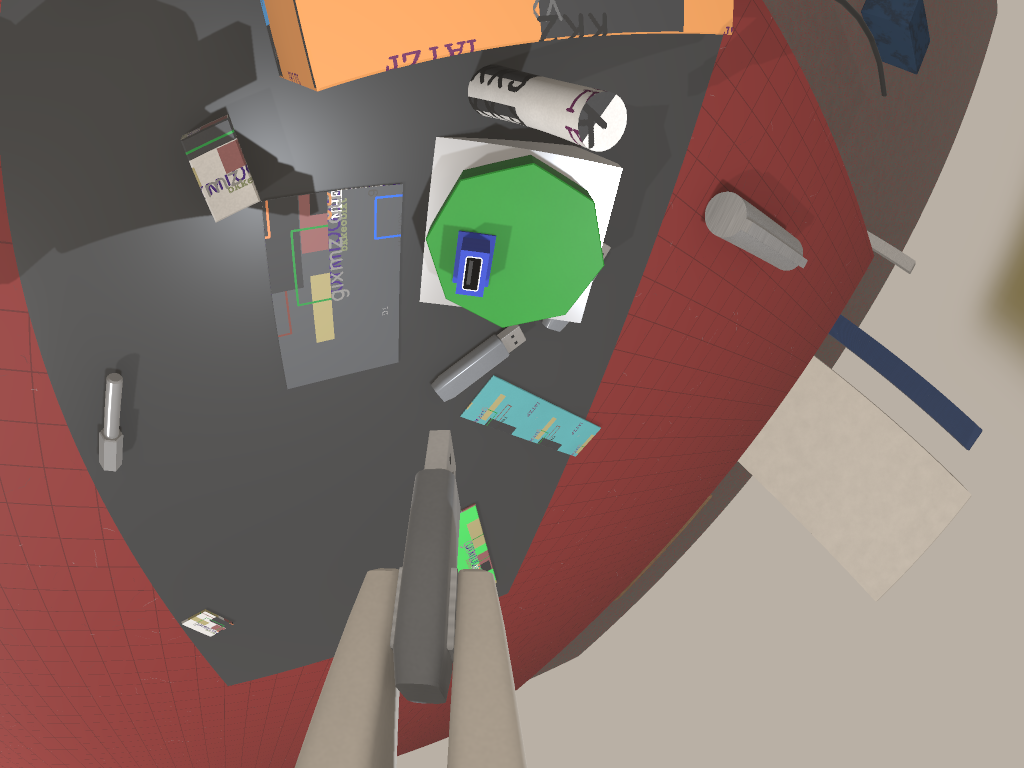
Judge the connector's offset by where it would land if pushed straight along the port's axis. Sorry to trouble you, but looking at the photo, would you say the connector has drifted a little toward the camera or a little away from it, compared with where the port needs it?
away

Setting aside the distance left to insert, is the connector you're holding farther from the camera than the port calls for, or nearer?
Farther

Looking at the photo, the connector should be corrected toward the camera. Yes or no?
Yes

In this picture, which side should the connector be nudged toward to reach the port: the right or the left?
It should be nudged toward the right.

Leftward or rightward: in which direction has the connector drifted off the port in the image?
Leftward

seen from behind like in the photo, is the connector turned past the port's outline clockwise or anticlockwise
anticlockwise

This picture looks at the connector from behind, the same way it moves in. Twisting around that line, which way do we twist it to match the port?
Clockwise.
